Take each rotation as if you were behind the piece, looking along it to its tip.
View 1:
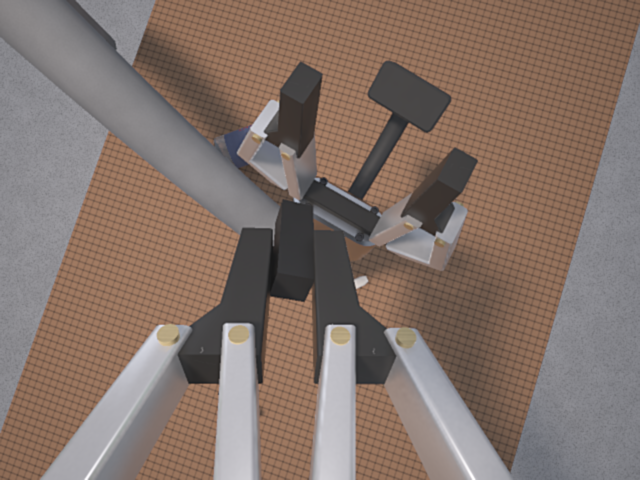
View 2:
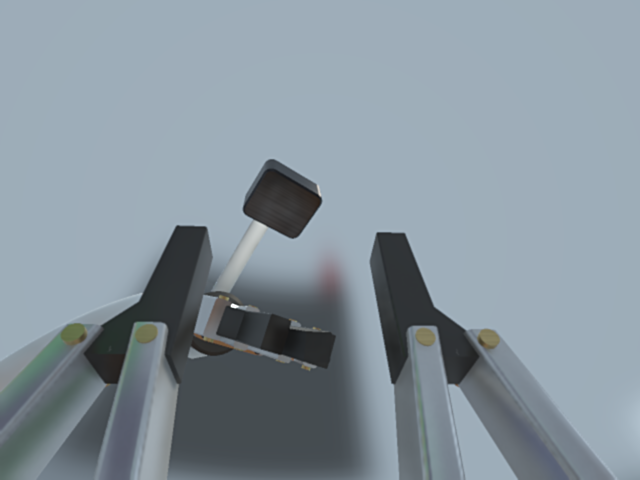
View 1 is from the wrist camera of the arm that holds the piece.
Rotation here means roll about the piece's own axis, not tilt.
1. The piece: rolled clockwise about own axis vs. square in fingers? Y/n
Yes
